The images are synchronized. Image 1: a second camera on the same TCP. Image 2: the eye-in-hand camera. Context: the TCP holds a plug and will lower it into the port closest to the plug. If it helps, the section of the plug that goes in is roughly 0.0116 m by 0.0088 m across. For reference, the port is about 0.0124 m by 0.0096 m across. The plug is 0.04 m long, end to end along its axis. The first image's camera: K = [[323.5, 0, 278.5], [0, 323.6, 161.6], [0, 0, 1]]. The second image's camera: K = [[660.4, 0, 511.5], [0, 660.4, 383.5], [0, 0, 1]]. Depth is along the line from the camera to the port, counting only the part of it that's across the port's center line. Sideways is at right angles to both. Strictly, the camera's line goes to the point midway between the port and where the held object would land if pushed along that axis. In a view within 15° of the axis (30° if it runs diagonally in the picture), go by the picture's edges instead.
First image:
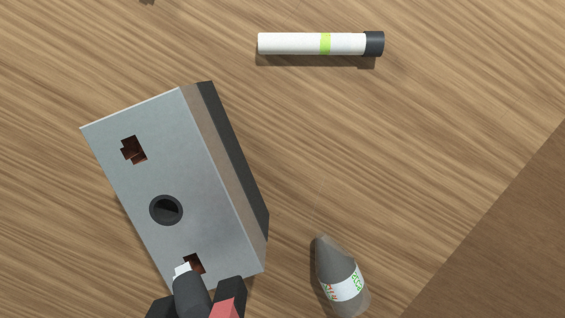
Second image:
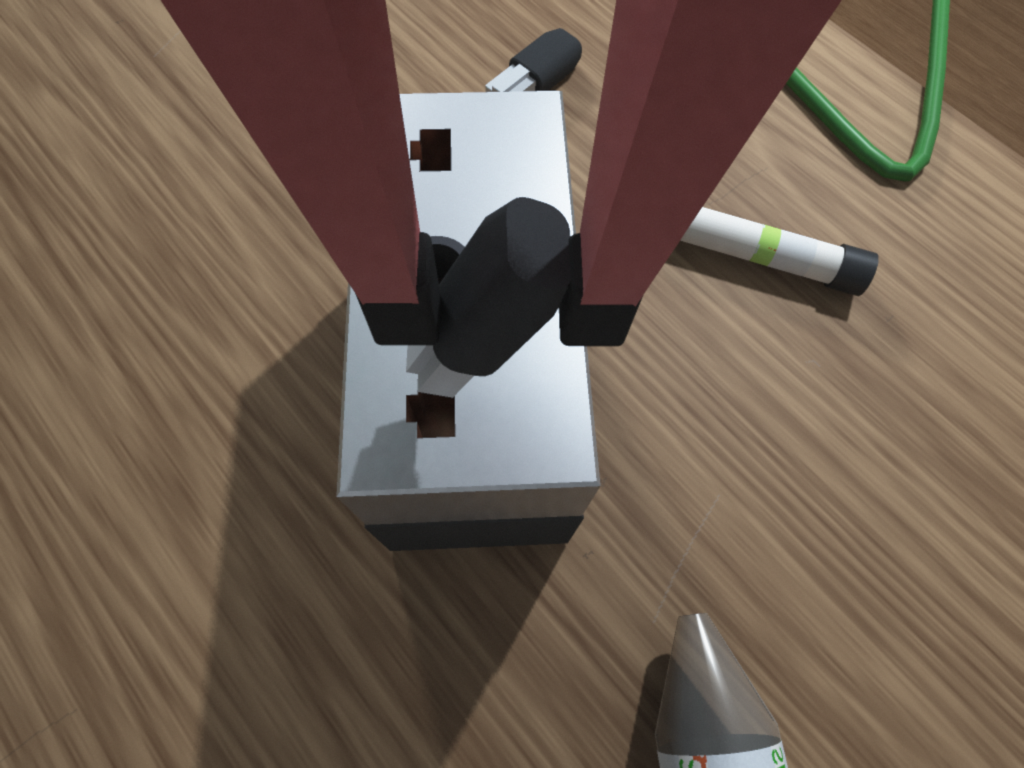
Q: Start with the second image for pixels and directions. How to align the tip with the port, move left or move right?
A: Left
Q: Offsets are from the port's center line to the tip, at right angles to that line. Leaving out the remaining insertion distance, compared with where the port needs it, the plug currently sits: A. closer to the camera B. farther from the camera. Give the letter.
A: B
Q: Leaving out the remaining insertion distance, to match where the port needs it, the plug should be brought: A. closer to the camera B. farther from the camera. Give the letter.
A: A
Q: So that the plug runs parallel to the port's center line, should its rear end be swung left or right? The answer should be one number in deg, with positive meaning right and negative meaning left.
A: -24
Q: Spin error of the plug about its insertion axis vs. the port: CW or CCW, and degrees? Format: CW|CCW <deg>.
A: CW 2
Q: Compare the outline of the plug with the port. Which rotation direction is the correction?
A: Counterclockwise
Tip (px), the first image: (186, 275)
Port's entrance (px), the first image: (194, 265)
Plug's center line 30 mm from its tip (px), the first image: (195, 308)
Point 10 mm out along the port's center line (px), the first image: (189, 277)
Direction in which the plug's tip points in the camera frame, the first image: [-0.38, -0.08, 0.92]
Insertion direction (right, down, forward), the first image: [0.00, -0.27, 0.96]
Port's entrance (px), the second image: (436, 407)
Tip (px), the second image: (435, 365)
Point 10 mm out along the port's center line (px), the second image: (431, 388)
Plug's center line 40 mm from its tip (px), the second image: (539, 242)
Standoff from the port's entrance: 13.3 mm
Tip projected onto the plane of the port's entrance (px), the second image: (441, 392)
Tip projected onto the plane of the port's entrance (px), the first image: (193, 259)
